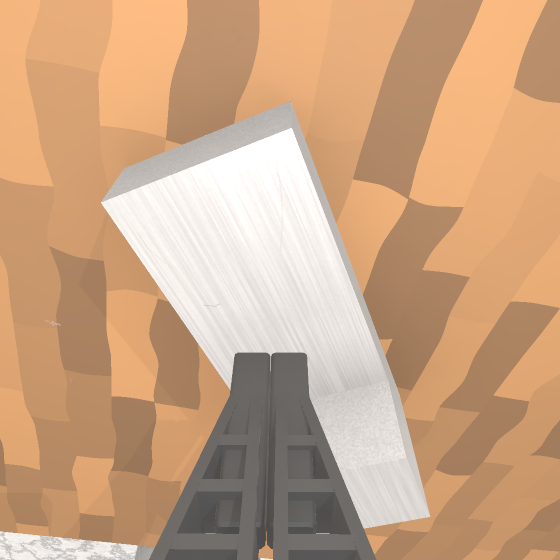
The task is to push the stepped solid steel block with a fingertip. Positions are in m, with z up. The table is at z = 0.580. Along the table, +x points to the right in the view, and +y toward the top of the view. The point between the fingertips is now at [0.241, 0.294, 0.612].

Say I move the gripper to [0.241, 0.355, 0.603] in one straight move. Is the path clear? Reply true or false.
true
